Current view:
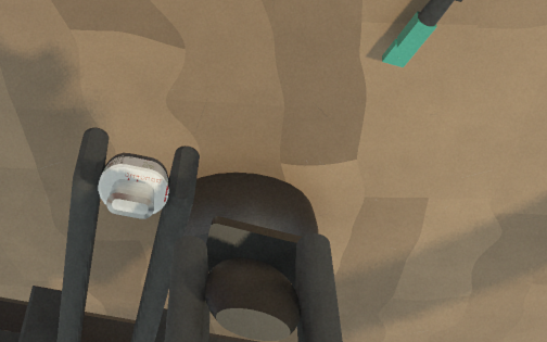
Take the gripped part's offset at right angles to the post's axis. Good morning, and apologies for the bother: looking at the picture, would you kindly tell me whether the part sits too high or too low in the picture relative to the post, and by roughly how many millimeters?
Too low, by 11 mm

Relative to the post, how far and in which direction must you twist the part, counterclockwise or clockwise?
Twist it 2° counterclockwise.

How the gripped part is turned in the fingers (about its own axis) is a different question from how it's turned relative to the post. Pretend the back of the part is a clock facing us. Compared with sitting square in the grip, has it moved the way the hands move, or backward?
It has moved the way the hands move, 15°.

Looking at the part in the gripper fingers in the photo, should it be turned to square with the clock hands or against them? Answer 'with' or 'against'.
against

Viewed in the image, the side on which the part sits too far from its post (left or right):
Right

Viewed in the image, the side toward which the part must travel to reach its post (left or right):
Left

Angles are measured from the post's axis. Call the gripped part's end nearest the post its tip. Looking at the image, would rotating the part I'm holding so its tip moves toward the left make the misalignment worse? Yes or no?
No
